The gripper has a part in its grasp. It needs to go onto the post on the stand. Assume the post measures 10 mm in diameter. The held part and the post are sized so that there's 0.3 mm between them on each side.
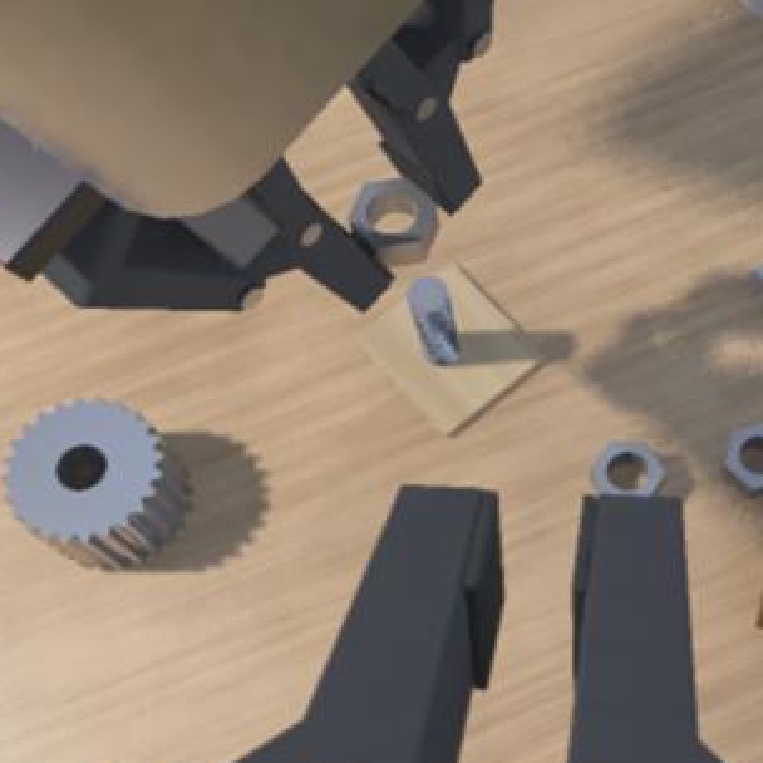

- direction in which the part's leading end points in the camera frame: [-0.06, 0.32, 0.94]
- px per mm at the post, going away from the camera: 3.8
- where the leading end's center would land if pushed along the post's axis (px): (414, 294)
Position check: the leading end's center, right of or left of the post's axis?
left
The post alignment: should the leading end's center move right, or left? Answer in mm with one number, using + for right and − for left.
+3
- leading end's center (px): (397, 234)
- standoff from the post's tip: 26 mm
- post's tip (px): (427, 293)
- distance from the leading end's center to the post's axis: 3 mm
